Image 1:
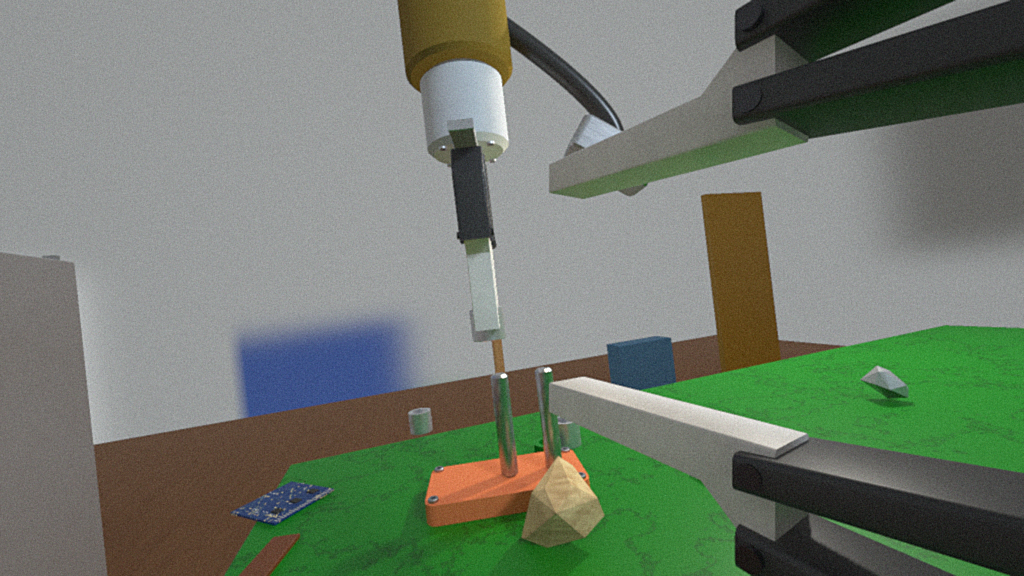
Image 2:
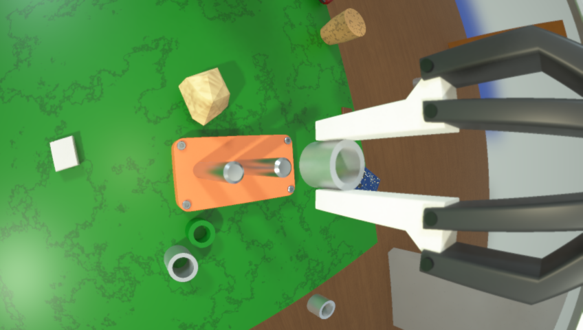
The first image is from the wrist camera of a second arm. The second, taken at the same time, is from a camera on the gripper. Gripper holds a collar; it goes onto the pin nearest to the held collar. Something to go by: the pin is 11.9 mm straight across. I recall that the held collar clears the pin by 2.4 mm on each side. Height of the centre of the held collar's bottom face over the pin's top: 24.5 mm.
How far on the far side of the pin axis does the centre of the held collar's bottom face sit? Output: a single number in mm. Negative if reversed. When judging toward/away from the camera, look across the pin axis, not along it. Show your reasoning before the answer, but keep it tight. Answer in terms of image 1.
Image 1: leading end at (489, 339), pin at (498, 374)
Image 2: leading end at (317, 164), pin at (284, 167)
Let g be the gap along the axis, d the offset away from image 1's camera, and s the offset to the right in image 1
s ≈ -3.5 mm
In image 1 it looks 23.7 mm out along the axis: 0.98 g + 0.2 d = 23.7
In image 2 it looks -1.7 mm across the axis (down is positive): 1.0 d + 0.06 s = -1.7
Solving: g = 24.5 mm, d = -1.5 mm
Answer: -1.5
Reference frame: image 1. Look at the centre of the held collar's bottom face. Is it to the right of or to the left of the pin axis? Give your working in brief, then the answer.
Leading end at (489, 339), pin at (498, 374)
Gap along the axis ≈ 24.5 mm
Pushed straight on, it lands at (493, 375)
Its miss has a component of 5.1 px left
Scale that way ≈ 1.47 px/mm
Offset = 5.1 / 1.47 = 3.5 mm
Answer: left
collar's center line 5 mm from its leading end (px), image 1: (488, 331)
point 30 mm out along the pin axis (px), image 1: (493, 330)
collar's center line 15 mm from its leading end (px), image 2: (338, 165)
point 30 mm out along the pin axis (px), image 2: (319, 168)
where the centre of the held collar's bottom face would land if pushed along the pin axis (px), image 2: (289, 164)
